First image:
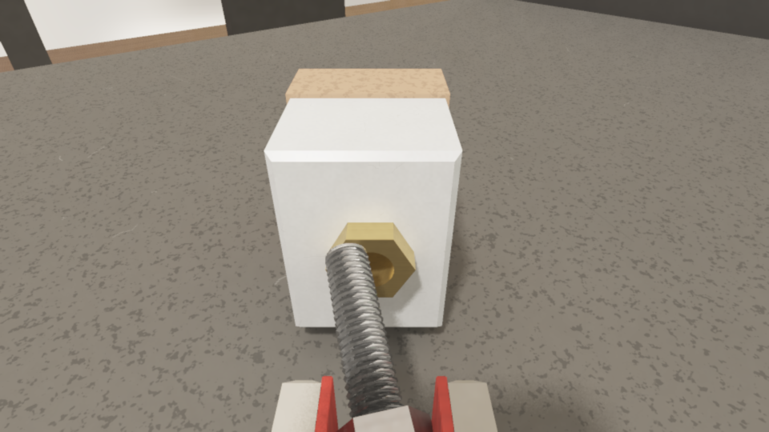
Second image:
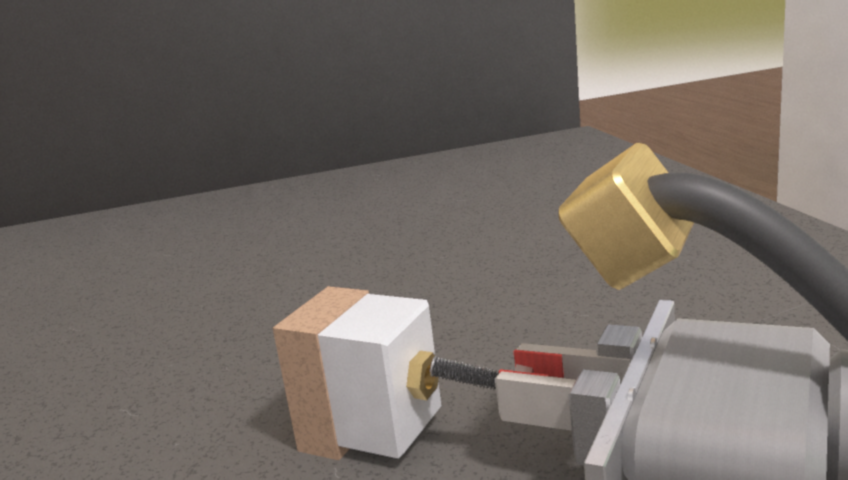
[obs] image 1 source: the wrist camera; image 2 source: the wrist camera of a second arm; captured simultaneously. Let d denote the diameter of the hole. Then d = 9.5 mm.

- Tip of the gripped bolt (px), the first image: [345, 255]
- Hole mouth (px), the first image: [370, 270]
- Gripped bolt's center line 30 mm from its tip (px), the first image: [380, 427]
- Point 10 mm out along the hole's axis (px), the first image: [368, 307]
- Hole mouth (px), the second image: [430, 376]
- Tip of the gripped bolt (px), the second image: [432, 366]
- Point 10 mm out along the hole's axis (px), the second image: [454, 379]
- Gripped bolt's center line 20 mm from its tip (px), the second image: [485, 377]
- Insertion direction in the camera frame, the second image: [-0.89, -0.06, 0.45]
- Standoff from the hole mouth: 4.1 mm
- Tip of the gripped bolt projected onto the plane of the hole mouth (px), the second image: [422, 364]
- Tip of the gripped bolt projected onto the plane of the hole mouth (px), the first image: [347, 241]

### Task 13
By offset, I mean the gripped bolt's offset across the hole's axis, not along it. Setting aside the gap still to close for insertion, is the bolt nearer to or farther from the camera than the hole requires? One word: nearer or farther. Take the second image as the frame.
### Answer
nearer

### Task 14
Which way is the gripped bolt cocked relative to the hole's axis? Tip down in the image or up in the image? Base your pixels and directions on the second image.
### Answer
Up

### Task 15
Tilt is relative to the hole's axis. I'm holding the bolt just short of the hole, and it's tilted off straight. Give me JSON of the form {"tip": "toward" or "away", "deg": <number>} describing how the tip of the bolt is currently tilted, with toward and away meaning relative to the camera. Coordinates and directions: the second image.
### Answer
{"tip": "toward", "deg": 17.9}

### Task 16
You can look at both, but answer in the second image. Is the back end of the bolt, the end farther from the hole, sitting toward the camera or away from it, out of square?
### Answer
Away from it

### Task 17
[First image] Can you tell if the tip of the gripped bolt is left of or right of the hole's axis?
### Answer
Left

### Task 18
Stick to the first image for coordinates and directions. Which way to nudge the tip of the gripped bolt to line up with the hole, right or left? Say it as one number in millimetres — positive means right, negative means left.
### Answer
+4.9

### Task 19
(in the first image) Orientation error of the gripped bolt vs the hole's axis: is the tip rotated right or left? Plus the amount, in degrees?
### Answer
Left, 13.7°

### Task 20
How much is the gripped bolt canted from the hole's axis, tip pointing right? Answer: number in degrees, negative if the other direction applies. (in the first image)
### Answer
-13.7
